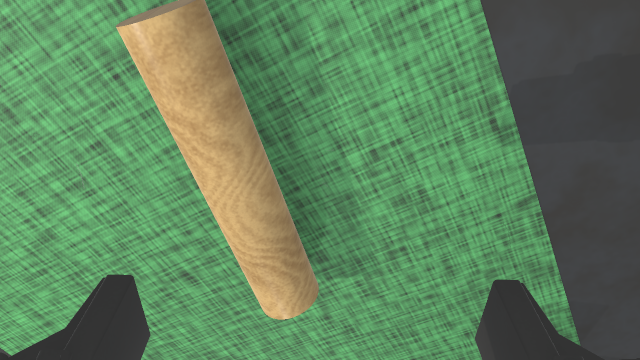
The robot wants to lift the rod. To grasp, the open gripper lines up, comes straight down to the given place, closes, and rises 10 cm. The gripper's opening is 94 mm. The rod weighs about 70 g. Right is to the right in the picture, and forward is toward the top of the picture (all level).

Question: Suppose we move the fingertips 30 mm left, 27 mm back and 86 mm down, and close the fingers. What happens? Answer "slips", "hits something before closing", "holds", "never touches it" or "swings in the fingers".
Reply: holds
